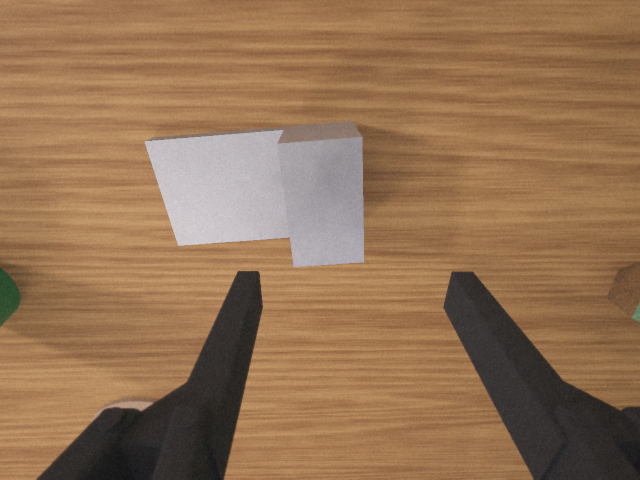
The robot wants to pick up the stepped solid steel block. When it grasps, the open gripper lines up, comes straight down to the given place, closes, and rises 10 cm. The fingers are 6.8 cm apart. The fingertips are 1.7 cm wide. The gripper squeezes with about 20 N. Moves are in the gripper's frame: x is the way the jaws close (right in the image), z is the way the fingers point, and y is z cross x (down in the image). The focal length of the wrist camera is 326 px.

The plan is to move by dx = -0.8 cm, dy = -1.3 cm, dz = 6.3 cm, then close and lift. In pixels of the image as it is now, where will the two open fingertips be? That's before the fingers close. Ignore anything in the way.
(262, 195) and (393, 195)

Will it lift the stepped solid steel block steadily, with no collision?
Yes
